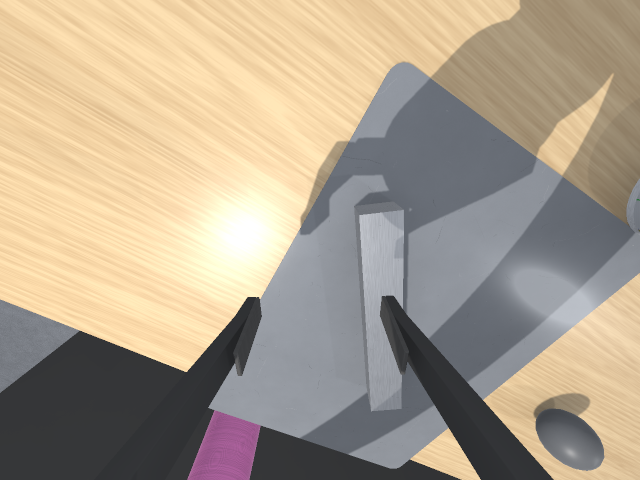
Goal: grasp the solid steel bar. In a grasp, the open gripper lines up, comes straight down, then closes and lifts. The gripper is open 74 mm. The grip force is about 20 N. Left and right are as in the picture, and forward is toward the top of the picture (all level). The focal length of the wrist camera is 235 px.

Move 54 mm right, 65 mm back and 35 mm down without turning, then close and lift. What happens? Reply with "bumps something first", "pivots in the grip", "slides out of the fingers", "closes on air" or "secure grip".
closes on air
